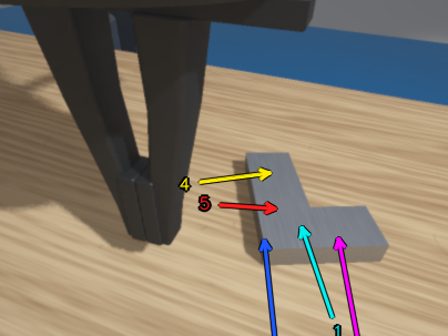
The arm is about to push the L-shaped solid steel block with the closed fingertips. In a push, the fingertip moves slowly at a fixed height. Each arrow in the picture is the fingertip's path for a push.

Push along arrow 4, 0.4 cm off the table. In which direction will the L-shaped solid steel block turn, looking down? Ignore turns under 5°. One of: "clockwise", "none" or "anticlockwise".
clockwise

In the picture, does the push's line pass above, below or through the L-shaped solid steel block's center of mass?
Above it

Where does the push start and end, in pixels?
From (200, 182) to (269, 173)
